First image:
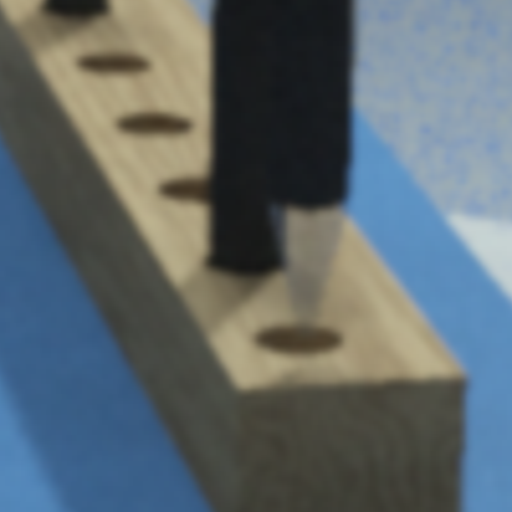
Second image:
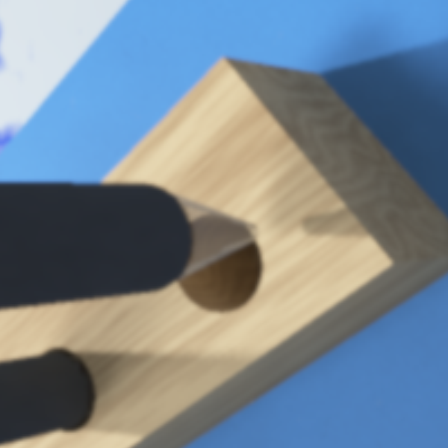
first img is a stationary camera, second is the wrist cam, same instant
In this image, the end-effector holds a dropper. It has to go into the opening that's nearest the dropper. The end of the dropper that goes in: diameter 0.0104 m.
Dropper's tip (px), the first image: (305, 336)
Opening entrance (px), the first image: (298, 339)
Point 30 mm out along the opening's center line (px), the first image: (303, 127)
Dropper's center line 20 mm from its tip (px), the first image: (309, 194)
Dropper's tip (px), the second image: (250, 232)
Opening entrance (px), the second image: (215, 263)
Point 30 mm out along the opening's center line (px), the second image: (50, 277)
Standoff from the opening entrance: 3.4 mm
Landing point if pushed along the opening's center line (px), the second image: (266, 231)
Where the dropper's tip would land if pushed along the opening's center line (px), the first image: (305, 359)
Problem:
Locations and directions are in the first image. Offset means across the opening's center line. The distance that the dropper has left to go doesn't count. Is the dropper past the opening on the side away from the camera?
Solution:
No
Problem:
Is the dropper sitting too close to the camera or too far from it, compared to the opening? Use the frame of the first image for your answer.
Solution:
Too close
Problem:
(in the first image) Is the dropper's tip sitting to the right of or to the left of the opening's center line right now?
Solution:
Right
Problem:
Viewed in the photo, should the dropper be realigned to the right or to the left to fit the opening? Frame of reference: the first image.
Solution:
Left
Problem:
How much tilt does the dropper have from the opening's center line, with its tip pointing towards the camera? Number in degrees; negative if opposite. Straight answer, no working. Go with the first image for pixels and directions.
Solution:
0
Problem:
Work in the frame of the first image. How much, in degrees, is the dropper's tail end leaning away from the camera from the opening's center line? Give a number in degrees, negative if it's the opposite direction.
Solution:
0
